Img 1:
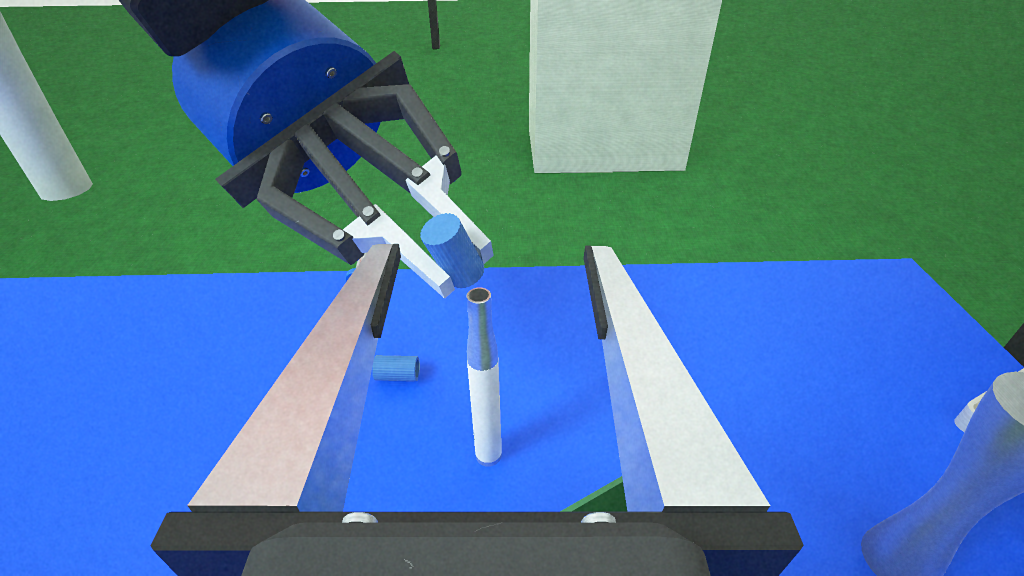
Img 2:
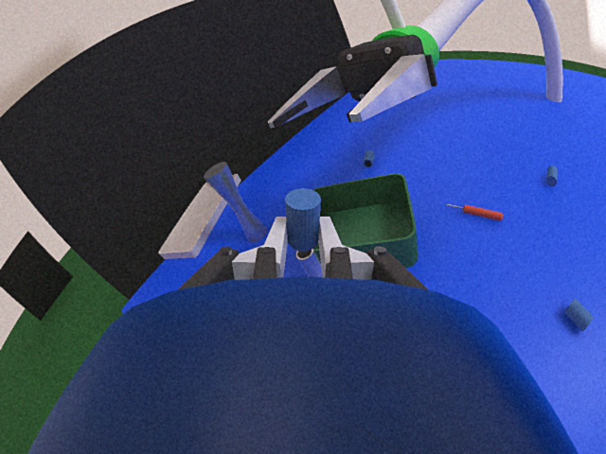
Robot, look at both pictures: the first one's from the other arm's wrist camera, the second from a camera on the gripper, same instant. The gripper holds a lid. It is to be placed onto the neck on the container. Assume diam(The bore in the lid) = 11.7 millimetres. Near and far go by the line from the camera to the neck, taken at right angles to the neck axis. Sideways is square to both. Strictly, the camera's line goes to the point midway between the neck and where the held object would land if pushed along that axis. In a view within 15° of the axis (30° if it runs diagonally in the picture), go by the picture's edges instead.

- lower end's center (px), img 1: (466, 272)
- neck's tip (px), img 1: (478, 294)
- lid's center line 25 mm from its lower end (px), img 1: (442, 231)
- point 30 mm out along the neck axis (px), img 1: (475, 236)
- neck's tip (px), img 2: (304, 252)
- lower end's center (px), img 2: (303, 239)
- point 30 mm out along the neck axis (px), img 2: (282, 213)
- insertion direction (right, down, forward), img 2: [0.35, 0.69, 0.63]
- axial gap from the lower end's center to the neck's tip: 12.2 mm
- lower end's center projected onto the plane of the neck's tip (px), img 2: (310, 254)
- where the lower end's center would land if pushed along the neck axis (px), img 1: (467, 295)

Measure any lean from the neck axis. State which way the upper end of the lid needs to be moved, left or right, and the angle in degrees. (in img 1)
Right, 17.9 degrees

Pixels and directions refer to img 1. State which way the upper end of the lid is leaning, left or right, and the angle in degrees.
Left, 17.9 degrees

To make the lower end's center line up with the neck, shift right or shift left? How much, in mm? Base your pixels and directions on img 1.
right, 4.6 mm

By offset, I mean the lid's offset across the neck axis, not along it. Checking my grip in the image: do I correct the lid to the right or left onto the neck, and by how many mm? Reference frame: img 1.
Right, 4.6 mm

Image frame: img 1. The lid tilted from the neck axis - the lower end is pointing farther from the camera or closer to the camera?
farther

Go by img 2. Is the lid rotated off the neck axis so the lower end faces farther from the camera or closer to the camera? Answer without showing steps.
farther
